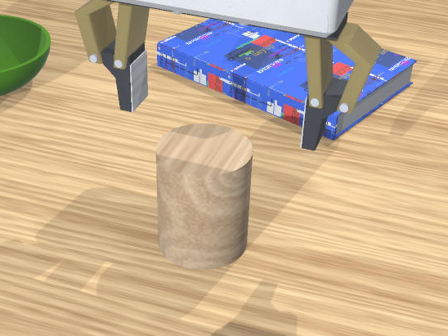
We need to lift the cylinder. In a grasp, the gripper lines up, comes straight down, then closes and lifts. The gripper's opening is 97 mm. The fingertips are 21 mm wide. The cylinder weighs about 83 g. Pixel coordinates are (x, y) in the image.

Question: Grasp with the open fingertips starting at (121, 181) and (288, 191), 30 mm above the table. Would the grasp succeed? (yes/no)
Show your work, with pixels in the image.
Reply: Way in: clear.
The fingers overlap it by 34 mm from their tips.
Width at the pads: 51 mm
Once gripped, the pads press on it about 5° from head-on.
Weight: about 83 g
Center of mass: (203, 196), 13 mm horizontally from the middle of where it's gripped
The pads can hold that.
Answer: yes
